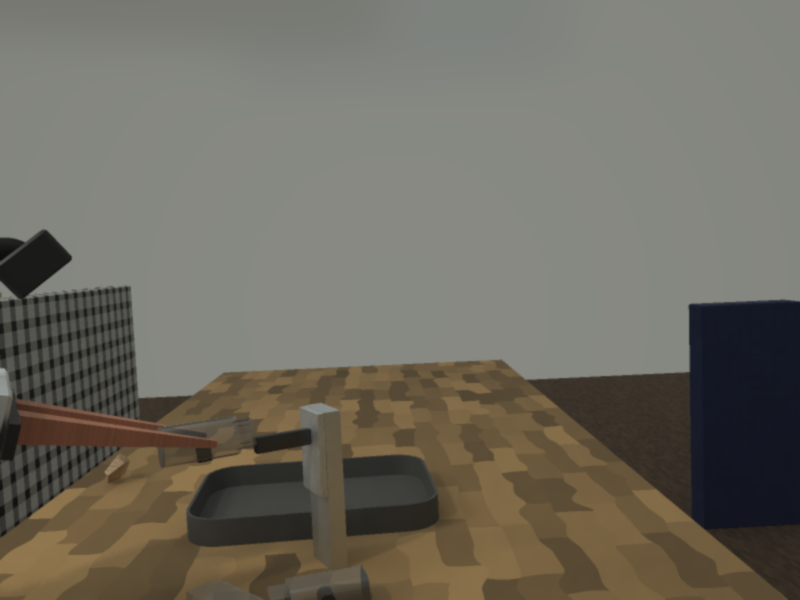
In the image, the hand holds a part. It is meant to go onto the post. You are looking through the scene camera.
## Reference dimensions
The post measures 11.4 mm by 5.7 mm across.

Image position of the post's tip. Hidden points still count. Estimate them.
(254, 445)
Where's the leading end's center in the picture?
(252, 432)
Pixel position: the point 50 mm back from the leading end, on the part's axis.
(178, 445)
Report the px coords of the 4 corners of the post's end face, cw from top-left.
(252, 437), (254, 438), (255, 453), (253, 452)
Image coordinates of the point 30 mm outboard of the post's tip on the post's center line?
(210, 453)
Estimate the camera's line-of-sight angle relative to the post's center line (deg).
73 degrees
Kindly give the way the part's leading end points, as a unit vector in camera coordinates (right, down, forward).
[0.86, -0.07, 0.50]
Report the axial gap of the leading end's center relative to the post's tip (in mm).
0.2 mm
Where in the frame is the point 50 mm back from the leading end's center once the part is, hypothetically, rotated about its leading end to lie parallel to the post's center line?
(178, 444)
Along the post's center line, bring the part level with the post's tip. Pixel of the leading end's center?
(252, 432)
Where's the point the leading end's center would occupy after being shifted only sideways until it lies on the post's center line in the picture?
(253, 445)
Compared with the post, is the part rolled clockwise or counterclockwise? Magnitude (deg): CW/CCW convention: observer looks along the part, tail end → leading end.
Counterclockwise, 21 degrees
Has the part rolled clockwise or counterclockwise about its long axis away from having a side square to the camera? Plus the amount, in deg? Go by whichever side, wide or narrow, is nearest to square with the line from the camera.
Counterclockwise, 7 degrees
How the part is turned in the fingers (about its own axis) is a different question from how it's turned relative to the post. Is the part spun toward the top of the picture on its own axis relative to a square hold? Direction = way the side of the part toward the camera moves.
Yes
